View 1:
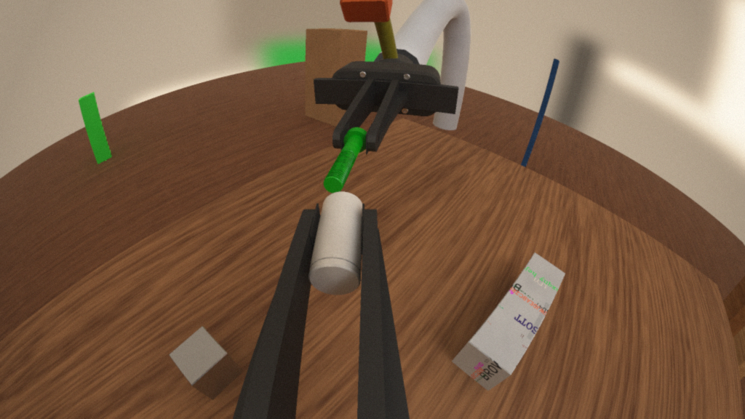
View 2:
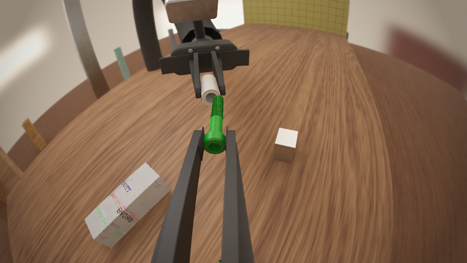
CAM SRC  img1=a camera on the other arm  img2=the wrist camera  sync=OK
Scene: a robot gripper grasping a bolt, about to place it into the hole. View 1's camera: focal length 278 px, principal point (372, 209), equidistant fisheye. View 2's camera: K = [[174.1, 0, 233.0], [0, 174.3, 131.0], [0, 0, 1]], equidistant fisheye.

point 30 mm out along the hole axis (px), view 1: (348, 165)
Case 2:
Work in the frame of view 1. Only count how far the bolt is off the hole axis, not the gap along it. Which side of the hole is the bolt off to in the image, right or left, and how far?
Left, 5.1 mm
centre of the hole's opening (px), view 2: (211, 97)
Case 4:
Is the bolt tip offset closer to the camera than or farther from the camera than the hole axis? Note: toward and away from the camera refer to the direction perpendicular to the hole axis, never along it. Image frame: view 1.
closer
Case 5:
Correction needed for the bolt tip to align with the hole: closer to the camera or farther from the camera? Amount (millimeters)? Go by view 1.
2.3 mm farther
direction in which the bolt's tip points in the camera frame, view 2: [-0.03, -0.67, 0.74]
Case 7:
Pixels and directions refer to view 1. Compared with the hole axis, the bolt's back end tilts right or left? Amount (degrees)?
10° right
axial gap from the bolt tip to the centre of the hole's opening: 9.7 mm
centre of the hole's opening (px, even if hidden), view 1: (342, 208)
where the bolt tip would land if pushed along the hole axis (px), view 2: (216, 93)
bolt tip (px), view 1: (332, 185)
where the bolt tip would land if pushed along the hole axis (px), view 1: (329, 200)
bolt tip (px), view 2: (218, 99)
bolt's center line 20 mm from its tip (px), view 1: (345, 161)
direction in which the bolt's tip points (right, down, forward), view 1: [-0.16, 0.61, -0.78]
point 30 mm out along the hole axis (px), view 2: (215, 120)
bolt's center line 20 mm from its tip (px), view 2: (216, 116)
